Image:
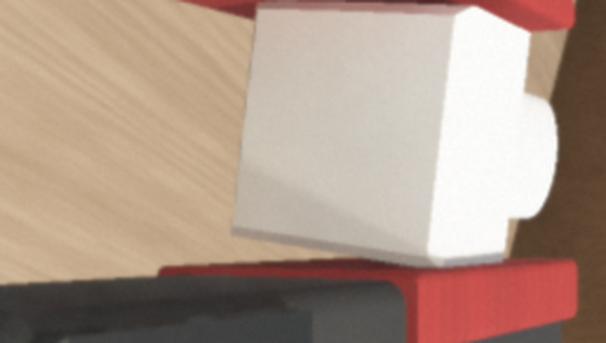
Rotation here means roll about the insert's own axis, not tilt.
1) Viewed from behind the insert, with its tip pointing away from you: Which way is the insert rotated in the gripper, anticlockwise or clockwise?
Clockwise
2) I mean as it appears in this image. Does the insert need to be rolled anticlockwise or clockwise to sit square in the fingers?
Anticlockwise
